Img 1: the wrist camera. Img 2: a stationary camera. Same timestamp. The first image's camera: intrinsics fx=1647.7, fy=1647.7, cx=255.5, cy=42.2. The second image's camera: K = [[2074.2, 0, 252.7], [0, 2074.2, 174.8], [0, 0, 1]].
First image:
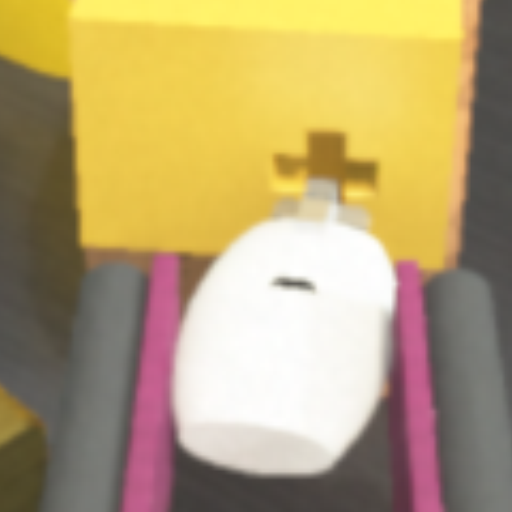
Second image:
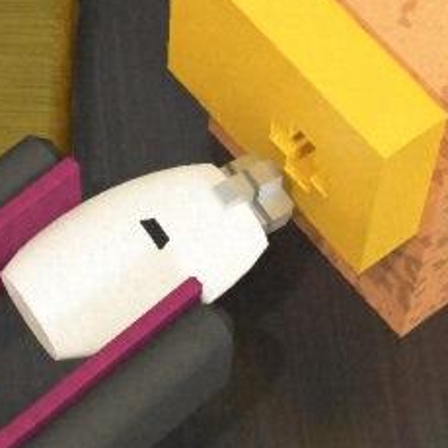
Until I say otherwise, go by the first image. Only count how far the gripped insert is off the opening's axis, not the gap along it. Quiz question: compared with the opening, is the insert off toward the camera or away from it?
Away from it
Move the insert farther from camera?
No
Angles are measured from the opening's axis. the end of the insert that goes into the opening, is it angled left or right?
right
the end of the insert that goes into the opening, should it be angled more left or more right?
left
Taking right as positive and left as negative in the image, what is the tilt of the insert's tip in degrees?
6°
